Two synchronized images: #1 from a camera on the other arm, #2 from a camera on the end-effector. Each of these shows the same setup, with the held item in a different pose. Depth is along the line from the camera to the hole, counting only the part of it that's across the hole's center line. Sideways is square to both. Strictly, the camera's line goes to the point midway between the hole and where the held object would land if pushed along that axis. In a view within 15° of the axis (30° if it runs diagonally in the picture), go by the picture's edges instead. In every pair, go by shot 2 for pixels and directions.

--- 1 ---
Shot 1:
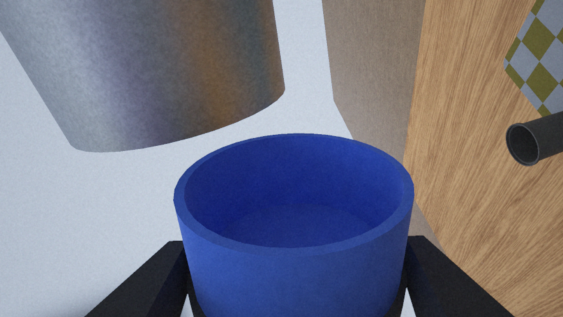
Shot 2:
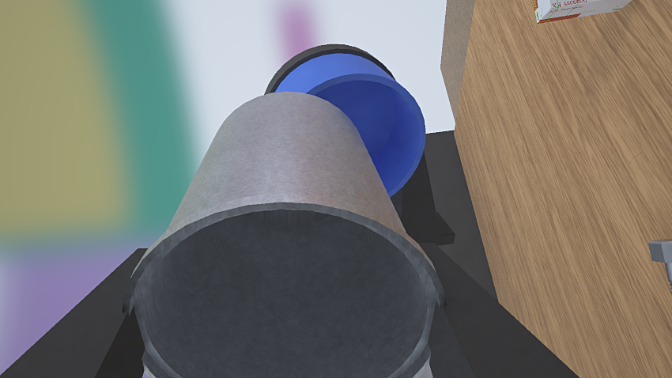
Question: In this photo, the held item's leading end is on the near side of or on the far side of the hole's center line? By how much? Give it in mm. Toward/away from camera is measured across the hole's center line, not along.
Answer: 12.5 mm to the near side
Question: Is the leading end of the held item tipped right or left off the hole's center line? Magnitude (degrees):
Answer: 8° right
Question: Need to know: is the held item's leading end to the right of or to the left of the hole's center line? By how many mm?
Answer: 18.2 mm left
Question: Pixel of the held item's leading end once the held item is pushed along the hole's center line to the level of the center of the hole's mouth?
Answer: [281, 142]

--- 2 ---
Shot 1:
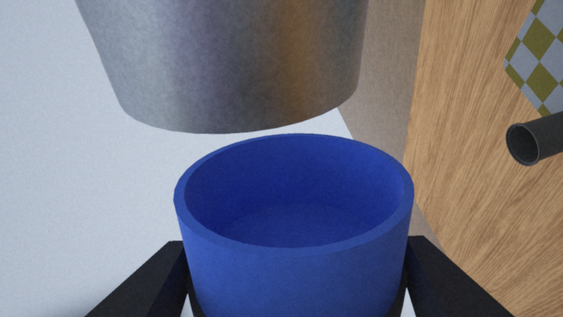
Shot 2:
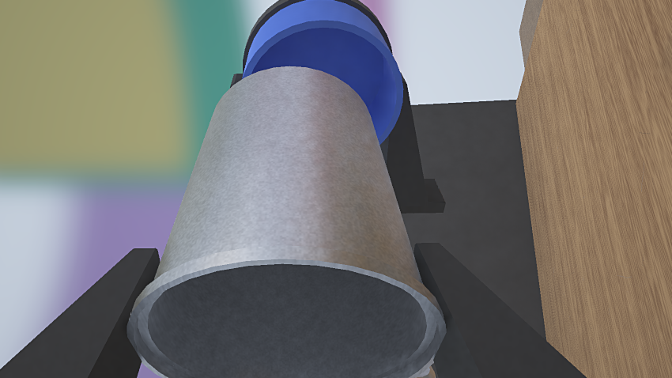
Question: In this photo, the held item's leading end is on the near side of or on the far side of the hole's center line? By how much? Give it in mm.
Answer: 0.6 mm to the near side
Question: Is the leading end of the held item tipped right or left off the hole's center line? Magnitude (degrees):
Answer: 1° right
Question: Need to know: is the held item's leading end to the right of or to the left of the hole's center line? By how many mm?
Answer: 8.6 mm left
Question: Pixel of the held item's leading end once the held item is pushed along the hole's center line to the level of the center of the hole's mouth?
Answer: [292, 102]

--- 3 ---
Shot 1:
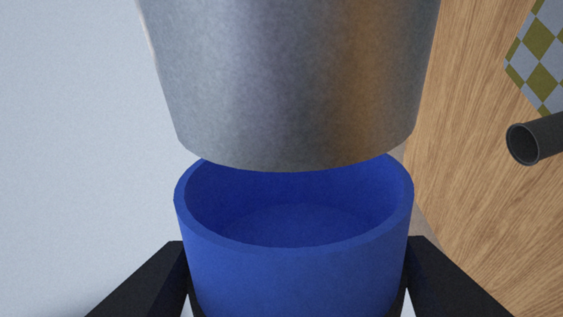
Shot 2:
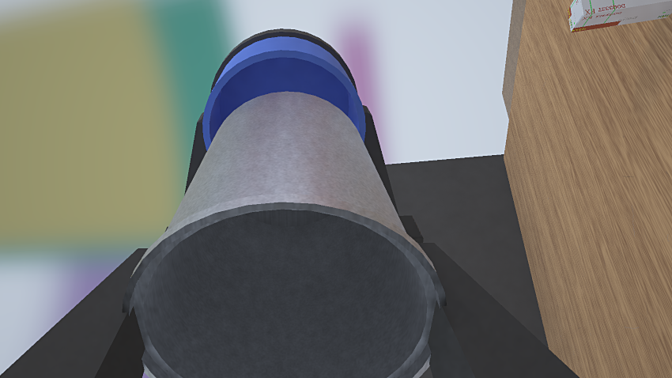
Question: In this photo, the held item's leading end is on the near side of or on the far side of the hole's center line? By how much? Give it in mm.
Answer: 3.3 mm to the far side
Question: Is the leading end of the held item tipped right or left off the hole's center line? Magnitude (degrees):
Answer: 1° right
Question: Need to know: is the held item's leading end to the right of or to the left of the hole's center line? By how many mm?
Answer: 0.8 mm right
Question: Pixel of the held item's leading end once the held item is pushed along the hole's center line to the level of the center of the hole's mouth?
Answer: [287, 143]

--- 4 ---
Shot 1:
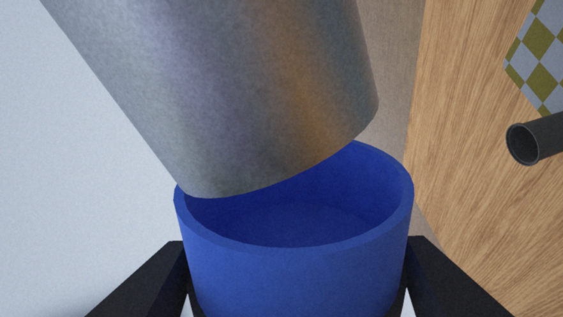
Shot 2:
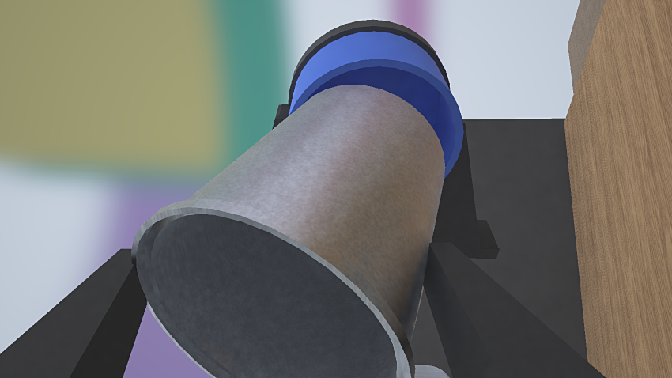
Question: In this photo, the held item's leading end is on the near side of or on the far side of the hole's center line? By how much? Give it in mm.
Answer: 1.2 mm to the near side
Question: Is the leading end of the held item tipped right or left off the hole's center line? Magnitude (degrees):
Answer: 20° right
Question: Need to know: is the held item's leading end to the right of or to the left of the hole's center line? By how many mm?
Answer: 3.3 mm left
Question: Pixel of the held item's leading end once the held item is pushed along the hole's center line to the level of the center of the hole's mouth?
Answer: [359, 141]
